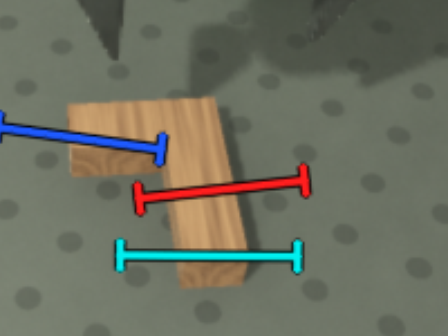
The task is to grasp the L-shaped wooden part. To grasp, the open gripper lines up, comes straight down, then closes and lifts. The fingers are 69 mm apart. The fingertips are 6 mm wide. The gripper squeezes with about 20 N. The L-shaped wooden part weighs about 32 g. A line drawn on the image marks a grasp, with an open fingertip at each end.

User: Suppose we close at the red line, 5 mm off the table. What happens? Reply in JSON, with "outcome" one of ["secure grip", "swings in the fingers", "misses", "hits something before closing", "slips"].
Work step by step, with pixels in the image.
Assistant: Open fingertips: [139, 198] and [304, 180]
Way in: clear.
The fingers overlap it by 14 mm from their tips.
Width at the pads: 23 mm
Once gripped, the pads press on it about 5° from head-on.
Weight: about 32 g
Center of mass: [170, 172], 12 mm horizontally from the middle of where it's gripped
The pads can hold that.
Answer: {"outcome": "secure grip"}
